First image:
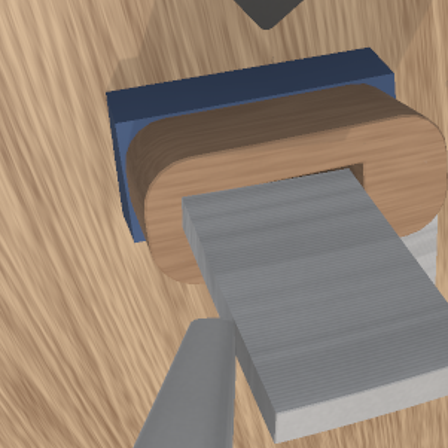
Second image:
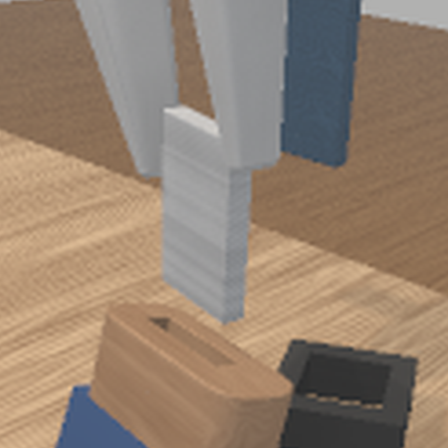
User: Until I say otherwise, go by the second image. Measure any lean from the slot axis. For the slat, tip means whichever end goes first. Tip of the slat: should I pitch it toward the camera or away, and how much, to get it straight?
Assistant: Toward, 10°
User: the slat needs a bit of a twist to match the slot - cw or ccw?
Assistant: ccw
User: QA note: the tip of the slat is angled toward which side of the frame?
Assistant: Right
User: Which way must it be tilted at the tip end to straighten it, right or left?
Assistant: left
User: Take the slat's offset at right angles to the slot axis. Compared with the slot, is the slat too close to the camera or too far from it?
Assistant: Too far
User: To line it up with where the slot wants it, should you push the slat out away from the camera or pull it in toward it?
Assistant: Pull in
